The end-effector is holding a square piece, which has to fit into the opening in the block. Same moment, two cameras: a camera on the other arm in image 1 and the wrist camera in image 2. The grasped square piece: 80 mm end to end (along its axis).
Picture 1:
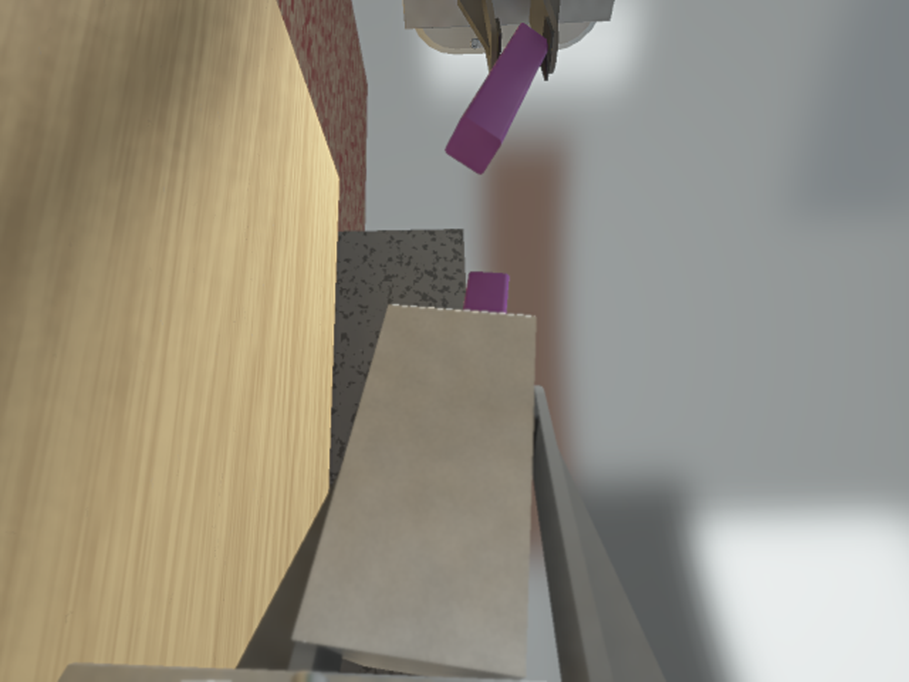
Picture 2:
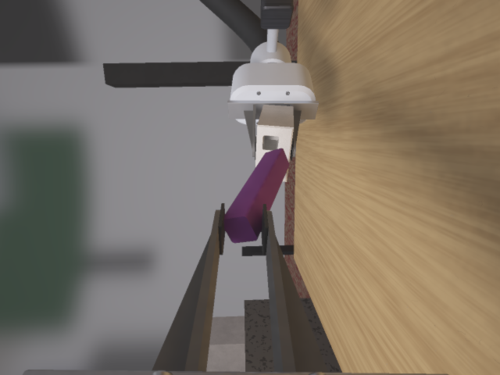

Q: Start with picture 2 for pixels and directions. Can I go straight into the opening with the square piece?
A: No. Tilt the square piece's rear end 10.8° right, pivoting on its tip. Roll it 27.1° clockwise, as seen from its rear end. Shift the square piece 7.4 mm left and 19.0 mm farther from the camera. Then push it straight in.

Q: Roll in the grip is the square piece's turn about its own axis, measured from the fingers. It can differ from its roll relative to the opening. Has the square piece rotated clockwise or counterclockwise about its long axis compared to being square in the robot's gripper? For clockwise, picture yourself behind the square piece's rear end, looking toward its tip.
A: counterclockwise
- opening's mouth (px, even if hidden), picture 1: (475, 351)
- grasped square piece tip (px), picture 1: (472, 146)
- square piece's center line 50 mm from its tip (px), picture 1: (509, 80)
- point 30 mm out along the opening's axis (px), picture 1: (485, 273)
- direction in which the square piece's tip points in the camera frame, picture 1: [-0.32, 0.76, -0.57]
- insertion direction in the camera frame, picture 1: [-0.13, 0.78, -0.61]
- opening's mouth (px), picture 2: (270, 143)
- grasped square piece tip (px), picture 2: (277, 159)
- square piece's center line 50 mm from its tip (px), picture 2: (257, 196)
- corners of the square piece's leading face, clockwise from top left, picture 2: (263, 153), (282, 147), (290, 165), (271, 170)
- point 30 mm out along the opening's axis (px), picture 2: (268, 156)
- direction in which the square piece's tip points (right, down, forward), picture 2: [0.32, -0.52, 0.79]
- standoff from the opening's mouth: 69.5 mm
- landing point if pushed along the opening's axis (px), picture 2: (280, 126)
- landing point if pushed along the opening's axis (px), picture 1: (441, 302)
